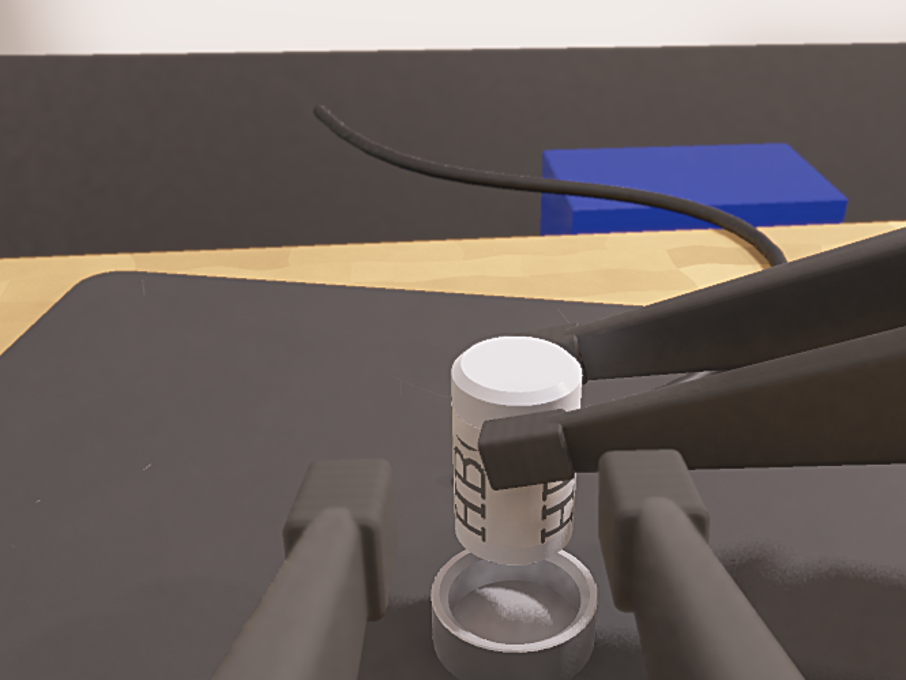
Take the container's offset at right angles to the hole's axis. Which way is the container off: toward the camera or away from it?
Away from the camera, 8.8 mm.

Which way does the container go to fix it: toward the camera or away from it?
Toward the camera, 8.8 mm.
